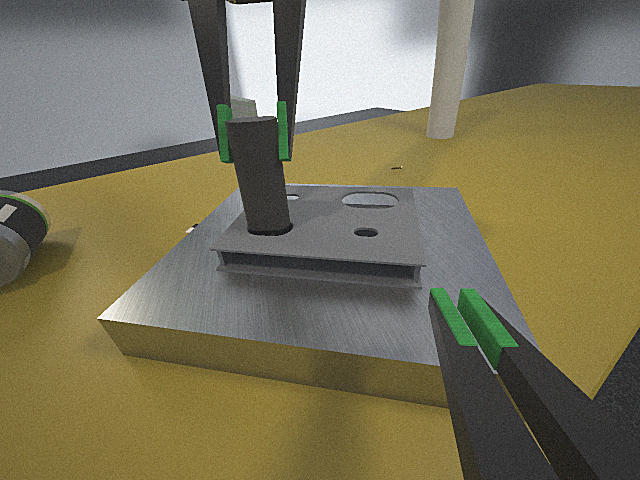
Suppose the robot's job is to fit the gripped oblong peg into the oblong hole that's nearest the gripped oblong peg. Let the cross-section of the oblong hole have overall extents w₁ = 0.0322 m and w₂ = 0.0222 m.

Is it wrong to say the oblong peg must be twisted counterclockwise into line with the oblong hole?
Yes
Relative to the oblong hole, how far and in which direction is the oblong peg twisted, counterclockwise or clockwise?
It's twisted 7° counterclockwise.
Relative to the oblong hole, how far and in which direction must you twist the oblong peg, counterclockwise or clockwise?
Twist it 7° clockwise.
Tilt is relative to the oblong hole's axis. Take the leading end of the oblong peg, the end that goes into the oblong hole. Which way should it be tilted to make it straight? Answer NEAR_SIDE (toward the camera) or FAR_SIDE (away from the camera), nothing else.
FAR_SIDE
